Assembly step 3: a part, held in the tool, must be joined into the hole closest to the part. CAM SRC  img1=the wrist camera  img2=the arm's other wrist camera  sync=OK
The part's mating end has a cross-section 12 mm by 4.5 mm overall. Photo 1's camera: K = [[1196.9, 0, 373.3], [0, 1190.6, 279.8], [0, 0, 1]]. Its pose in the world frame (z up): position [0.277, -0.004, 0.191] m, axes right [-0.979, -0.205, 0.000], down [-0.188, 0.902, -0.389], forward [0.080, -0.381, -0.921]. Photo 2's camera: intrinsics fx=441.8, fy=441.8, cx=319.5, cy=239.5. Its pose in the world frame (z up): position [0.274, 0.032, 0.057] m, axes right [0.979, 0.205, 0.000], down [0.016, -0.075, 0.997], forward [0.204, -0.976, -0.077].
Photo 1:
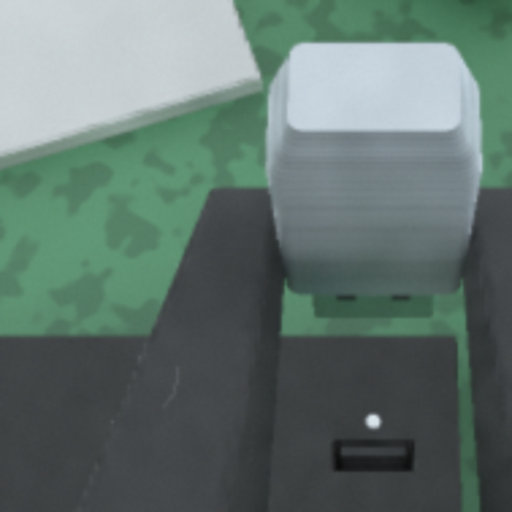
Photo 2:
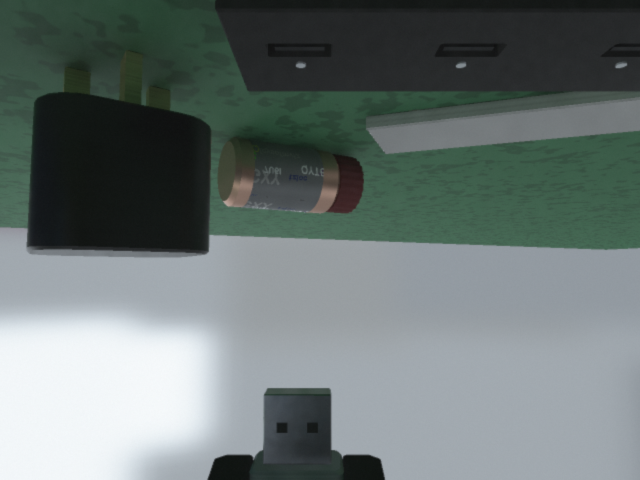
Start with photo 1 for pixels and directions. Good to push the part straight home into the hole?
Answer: Yes. It's lined up and straight, so guide it straight in.
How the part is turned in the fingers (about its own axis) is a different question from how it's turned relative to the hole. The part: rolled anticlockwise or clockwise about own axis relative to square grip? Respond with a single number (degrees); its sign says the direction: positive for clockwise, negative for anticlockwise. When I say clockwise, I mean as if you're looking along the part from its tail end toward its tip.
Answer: 0
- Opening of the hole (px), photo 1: (373, 455)
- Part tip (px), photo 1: (373, 297)
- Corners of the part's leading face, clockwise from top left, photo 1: (315, 277), (432, 277), (432, 318), (314, 318)
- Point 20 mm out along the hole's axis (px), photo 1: (373, 418)
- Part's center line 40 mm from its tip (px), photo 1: (374, 88)
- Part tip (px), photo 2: (298, 390)
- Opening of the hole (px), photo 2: (299, 50)
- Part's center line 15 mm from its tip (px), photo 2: (297, 477)
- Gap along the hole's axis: 63.8 mm
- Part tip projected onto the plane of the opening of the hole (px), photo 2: (299, 50)
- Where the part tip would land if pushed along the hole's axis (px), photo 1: (373, 455)
